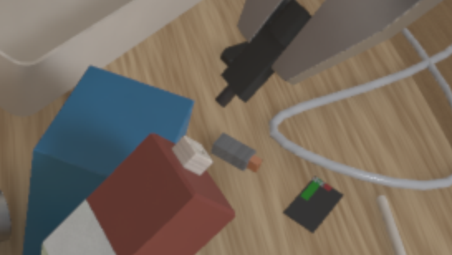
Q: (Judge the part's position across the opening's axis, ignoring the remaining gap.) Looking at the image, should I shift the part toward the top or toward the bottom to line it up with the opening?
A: Shift it toward the bottom of the image.

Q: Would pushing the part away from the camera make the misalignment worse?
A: No

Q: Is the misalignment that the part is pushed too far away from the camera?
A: No

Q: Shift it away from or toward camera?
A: Away
